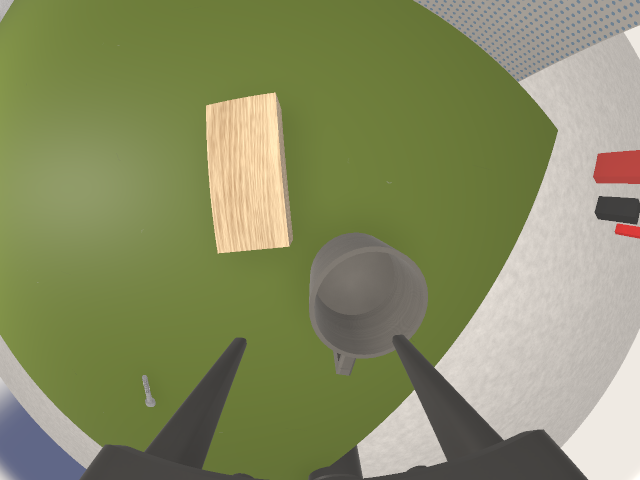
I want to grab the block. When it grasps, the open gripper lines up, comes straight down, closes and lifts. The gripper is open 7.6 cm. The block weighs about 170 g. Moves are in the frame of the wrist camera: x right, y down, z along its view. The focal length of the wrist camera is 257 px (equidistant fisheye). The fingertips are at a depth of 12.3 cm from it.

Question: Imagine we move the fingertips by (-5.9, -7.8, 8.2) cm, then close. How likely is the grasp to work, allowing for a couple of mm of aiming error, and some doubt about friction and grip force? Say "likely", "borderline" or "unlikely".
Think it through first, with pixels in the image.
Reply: Open fingertips: (207, 210) and (294, 208)
Their height above the table: 2.5 cm
Way in: clear.
The fingers overlap it by 1.4 cm from their tips.
Width at the pads: 5.8 cm
Once gripped, the pads press on it head-on.
Weight: about 170 g
Center of mass: (249, 173), 3.0 cm horizontally from the middle of where it's gripped
The pads can hold that.
Answer: likely

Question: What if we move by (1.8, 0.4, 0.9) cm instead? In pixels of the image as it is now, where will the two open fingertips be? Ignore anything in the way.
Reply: (283, 344) and (417, 337)

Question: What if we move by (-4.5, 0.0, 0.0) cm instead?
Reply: (173, 333) and (306, 342)
